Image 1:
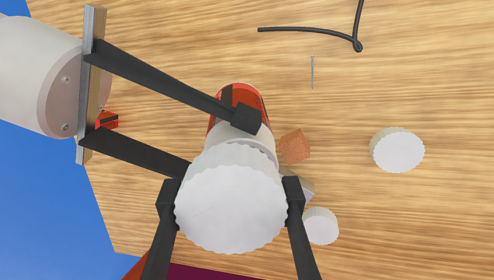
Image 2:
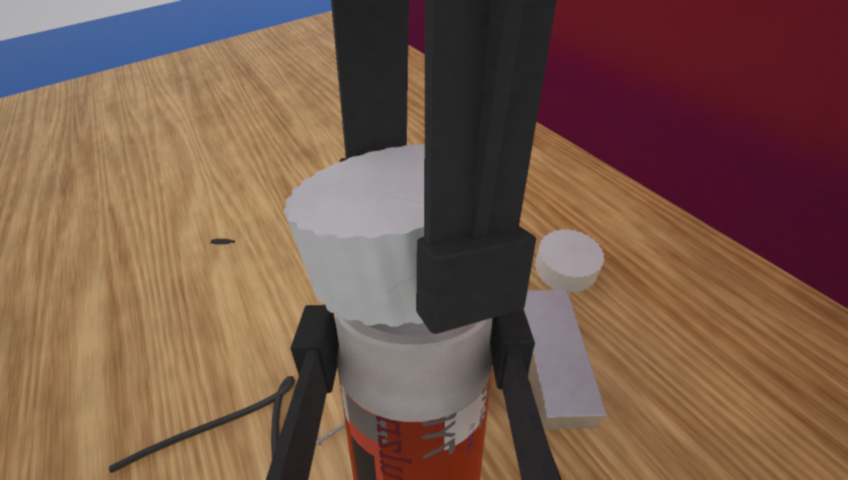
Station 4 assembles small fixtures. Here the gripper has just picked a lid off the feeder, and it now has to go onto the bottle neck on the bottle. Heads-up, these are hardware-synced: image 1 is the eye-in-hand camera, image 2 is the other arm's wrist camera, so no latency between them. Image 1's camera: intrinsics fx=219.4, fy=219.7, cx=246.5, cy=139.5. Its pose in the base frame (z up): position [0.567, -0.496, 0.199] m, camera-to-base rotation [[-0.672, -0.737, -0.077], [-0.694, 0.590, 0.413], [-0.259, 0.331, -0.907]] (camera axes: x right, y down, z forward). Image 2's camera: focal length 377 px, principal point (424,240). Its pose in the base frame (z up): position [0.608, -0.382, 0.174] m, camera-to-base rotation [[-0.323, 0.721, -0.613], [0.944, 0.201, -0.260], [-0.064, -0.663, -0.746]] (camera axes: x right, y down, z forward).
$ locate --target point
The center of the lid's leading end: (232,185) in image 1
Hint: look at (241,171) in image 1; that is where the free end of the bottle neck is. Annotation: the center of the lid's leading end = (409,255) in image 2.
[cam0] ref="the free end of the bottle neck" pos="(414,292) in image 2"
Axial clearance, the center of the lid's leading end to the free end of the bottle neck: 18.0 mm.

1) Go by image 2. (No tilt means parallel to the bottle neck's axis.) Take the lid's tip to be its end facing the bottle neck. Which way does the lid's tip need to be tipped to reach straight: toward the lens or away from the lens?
Toward the lens, by 4°.

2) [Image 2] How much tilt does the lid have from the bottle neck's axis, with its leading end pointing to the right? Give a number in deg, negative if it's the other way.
+8

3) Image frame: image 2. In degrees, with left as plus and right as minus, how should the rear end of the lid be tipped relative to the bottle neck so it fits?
-8°

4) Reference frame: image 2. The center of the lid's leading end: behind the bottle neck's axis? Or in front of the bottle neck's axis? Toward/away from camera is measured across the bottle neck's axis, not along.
in front

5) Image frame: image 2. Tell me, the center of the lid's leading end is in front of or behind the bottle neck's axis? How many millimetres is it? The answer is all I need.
7 mm in front
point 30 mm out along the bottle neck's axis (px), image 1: (242,204)
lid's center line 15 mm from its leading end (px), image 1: (232,201)
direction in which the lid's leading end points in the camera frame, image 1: [-0.03, -0.40, 0.92]
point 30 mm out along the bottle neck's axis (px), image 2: (412,211)
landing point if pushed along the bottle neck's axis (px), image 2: (410,303)
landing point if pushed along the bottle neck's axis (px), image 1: (232,167)
